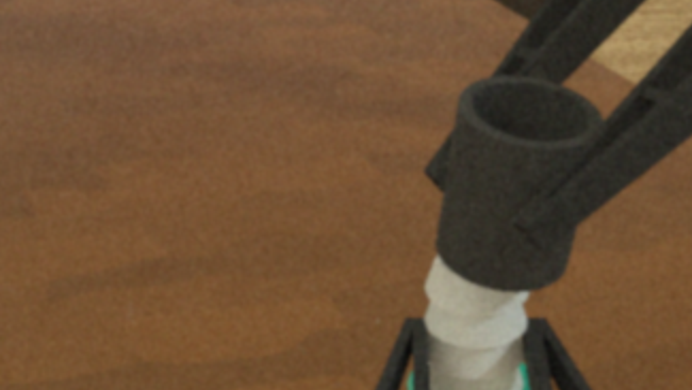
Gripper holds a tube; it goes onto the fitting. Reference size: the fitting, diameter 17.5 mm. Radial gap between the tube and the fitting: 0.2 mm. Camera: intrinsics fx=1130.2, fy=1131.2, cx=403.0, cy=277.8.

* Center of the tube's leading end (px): (501, 252)
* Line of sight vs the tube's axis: 55.3°
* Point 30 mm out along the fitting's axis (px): (484, 85)
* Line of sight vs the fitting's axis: 61.0°
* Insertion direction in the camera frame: [0.00, 0.86, 0.50]
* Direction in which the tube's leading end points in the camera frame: [-0.12, 0.79, 0.60]
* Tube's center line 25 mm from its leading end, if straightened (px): (508, 107)
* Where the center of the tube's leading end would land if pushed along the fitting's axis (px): (500, 264)
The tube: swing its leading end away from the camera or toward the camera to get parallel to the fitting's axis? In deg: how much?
Toward, 6.4°
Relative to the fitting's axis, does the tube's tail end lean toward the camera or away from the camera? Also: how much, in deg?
Toward, 6.4°
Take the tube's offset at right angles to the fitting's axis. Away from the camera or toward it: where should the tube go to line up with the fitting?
Away from it
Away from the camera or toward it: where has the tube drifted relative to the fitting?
Toward it
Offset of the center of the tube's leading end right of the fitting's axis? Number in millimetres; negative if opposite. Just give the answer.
4
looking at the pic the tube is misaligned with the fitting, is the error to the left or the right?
to the right
